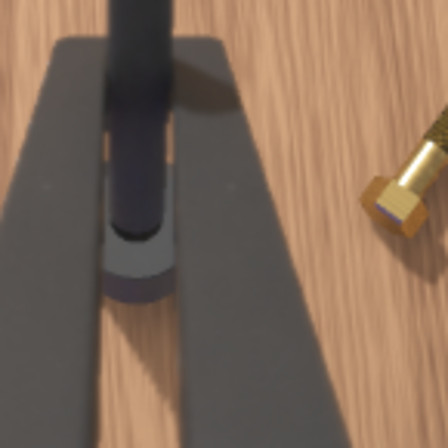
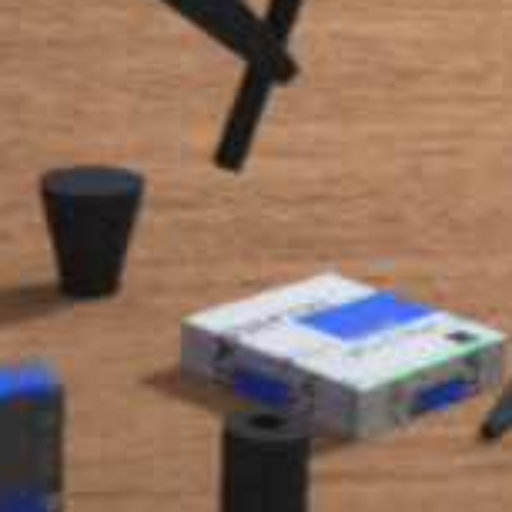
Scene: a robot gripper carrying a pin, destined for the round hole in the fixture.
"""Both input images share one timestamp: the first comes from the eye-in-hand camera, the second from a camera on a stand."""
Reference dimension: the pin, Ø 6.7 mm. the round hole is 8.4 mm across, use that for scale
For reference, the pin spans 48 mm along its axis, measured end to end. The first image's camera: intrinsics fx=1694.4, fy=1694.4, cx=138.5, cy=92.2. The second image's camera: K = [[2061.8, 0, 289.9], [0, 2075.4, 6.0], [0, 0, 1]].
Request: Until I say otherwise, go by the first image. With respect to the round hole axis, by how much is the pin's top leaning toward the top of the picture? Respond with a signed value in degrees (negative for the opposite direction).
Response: 18
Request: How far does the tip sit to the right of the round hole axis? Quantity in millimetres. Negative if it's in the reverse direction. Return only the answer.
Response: 0
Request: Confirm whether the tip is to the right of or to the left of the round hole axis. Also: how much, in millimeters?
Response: 0 mm
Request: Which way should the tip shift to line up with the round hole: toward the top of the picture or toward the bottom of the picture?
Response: Up
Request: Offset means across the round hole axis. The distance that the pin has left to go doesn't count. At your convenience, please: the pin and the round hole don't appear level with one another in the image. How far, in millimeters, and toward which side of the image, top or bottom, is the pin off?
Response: Toward the bottom, 11 mm
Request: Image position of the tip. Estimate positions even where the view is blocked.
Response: [136, 207]
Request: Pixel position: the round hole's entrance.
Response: [136, 215]
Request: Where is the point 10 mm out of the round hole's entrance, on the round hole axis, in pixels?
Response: [136, 202]
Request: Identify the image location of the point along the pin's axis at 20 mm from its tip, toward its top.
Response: [138, 116]
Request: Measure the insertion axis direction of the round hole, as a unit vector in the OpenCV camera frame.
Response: [0.00, 0.27, 0.96]
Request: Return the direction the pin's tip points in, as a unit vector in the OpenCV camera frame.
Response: [-0.01, 0.55, 0.83]
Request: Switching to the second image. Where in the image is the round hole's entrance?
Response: [266, 422]
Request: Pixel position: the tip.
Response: [226, 166]
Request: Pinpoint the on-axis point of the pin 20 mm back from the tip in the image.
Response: [257, 79]
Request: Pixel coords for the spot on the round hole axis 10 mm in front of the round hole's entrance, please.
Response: [268, 379]
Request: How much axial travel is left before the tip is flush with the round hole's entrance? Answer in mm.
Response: 58 mm
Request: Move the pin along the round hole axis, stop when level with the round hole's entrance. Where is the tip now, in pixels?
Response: [217, 423]
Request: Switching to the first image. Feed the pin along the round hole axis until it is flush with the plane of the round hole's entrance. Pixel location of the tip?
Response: [137, 287]
